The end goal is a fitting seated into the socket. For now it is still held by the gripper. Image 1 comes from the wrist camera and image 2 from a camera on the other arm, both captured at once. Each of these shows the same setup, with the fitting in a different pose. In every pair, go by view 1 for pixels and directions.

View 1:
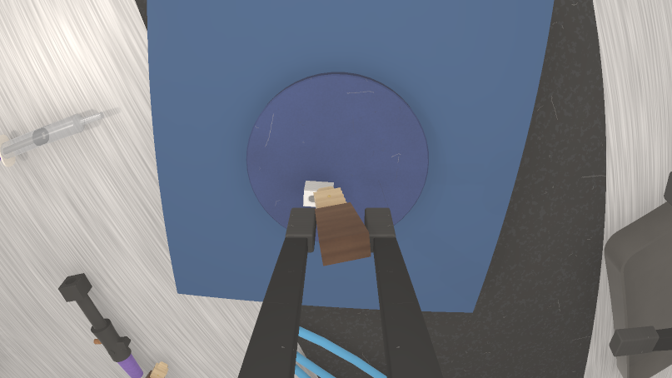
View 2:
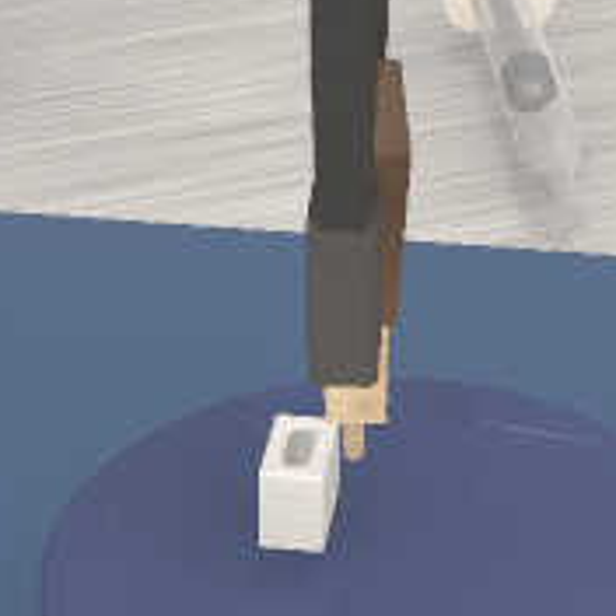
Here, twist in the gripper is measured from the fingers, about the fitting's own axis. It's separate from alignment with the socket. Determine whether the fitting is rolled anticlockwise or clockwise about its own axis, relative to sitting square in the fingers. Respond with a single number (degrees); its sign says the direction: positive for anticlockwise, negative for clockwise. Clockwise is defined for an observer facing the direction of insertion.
7
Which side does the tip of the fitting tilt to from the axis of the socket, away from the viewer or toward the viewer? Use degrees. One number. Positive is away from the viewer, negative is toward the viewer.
2
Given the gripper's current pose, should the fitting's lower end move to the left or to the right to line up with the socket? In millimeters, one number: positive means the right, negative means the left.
-2.7
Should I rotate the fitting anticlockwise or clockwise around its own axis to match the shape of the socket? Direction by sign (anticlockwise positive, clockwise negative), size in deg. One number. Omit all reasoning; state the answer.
-11
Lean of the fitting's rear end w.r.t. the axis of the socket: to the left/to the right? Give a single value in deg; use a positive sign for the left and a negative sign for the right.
-10
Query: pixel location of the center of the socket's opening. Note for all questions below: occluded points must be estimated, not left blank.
(318,199)

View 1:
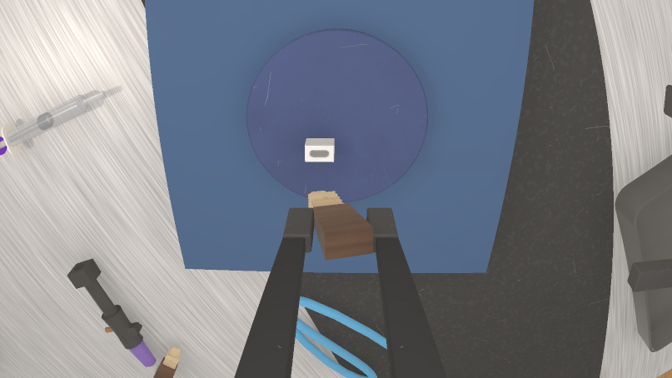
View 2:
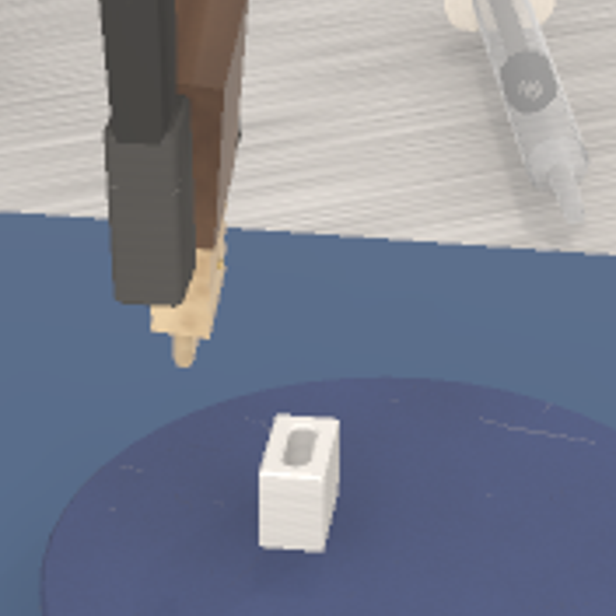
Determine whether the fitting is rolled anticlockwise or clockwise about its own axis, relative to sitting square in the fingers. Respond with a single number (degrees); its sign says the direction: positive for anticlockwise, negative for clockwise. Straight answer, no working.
1
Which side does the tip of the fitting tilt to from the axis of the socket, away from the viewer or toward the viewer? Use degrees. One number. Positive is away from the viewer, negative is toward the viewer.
7
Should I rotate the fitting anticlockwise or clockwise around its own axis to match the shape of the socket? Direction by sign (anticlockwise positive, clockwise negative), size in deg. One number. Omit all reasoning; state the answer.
-1
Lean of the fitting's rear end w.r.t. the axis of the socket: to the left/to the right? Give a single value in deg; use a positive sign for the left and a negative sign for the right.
-14
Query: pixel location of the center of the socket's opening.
(319,154)
